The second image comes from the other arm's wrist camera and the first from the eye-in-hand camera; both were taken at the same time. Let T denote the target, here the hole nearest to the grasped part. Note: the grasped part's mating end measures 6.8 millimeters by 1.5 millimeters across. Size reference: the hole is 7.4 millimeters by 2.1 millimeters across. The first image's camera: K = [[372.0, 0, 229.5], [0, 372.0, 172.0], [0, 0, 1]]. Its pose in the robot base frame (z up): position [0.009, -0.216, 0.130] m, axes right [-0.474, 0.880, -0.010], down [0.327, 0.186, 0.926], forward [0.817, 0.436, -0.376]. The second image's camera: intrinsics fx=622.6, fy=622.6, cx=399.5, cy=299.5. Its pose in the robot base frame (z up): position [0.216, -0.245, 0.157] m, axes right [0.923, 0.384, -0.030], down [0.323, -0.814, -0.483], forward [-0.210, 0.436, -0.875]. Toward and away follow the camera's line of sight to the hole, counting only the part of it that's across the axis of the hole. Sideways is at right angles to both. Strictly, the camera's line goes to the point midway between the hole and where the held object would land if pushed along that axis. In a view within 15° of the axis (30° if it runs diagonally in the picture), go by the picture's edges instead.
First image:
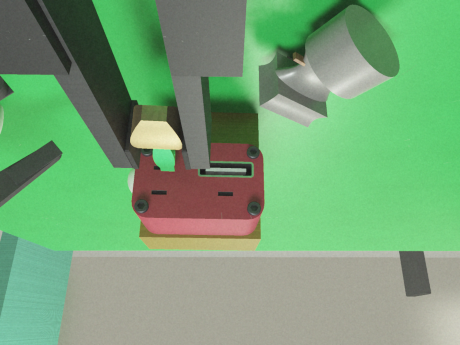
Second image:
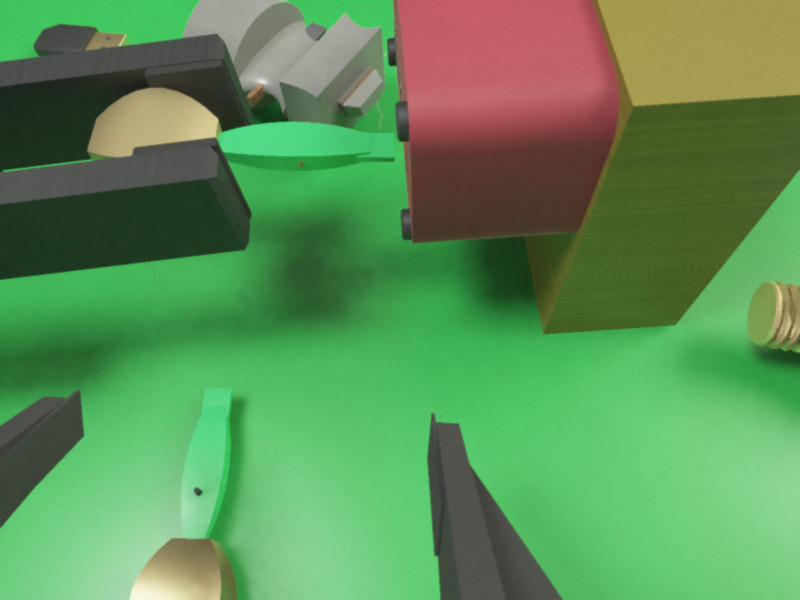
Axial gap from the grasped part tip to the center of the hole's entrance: 2.5 mm

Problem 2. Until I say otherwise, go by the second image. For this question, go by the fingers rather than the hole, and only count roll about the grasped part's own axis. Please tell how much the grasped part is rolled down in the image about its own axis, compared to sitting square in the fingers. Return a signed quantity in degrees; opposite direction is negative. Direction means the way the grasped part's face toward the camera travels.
0
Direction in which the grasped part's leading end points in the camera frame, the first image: [-0.08, 0.32, 0.95]

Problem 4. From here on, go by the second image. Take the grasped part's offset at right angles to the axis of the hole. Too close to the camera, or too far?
Too far.

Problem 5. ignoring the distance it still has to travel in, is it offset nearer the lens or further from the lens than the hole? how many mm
further from the lens, 1.0 mm
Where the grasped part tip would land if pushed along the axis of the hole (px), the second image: (405, 146)

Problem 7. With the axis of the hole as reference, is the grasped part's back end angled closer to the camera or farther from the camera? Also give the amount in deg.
1 degree closer
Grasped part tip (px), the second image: (394, 147)
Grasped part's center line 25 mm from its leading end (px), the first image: (163, 151)
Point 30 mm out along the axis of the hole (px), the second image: (265, 177)
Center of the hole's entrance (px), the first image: (161, 167)
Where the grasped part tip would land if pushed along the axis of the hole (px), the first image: (168, 171)
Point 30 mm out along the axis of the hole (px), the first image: (152, 141)
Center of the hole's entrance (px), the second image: (407, 167)
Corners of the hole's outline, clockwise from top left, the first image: (154, 165), (168, 166), (168, 169), (153, 169)
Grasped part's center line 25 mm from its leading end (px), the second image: (275, 146)
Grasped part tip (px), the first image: (167, 169)

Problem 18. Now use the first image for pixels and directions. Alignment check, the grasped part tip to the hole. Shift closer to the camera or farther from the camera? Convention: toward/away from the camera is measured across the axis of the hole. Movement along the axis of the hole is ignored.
Farther

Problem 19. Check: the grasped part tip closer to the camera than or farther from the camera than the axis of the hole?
Closer

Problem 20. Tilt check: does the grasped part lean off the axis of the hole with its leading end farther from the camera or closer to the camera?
Farther

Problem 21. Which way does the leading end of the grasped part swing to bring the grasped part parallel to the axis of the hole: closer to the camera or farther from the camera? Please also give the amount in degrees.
4 degrees closer
